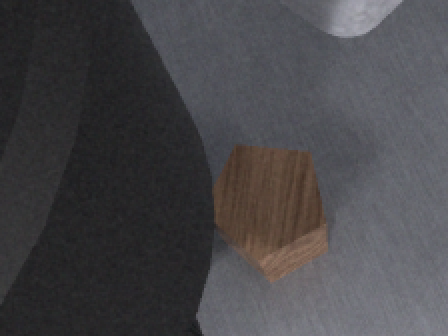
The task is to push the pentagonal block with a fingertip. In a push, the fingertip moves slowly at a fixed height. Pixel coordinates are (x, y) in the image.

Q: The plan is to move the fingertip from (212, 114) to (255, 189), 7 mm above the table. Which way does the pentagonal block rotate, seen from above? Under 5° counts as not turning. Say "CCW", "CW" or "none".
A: none
